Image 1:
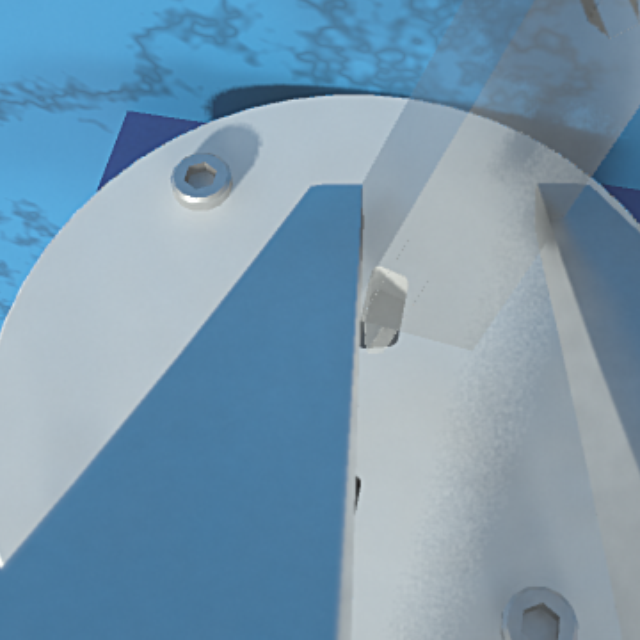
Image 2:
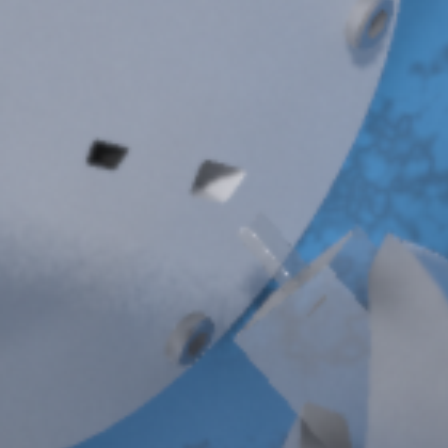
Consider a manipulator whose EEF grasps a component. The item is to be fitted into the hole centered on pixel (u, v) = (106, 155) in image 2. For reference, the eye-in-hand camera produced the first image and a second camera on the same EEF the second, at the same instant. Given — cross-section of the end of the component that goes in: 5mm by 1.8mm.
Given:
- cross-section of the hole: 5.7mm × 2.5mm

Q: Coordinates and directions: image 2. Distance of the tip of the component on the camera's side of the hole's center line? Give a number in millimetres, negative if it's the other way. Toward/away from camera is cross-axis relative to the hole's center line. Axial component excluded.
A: -12.5

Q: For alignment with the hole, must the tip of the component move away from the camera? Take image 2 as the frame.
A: no

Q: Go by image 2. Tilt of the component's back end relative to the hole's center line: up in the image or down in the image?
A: down

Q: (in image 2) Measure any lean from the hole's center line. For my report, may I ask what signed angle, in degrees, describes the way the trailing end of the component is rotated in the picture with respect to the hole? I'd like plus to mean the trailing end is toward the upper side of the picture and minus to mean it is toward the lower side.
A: -15.3°

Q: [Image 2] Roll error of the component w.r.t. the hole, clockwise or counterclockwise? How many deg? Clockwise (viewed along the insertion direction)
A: counterclockwise, 10.4 deg

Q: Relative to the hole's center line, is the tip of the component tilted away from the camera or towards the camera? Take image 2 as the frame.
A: towards

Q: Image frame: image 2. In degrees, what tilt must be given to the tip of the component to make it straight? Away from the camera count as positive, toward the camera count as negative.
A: +26.2°
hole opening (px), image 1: (344,500)
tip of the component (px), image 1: (373,335)
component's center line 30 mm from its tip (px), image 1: (522,92)
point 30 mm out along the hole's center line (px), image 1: (338,361)
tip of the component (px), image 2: (248,223)
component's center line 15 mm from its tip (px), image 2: (350,342)
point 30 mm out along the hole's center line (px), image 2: (379,342)
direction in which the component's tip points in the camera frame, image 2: [-0.65, -0.76, -0.06]
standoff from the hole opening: 9.2 mm
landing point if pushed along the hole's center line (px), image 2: (177,176)
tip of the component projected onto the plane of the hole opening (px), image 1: (373,377)

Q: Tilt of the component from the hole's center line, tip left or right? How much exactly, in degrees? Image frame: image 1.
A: left, 24.2 deg
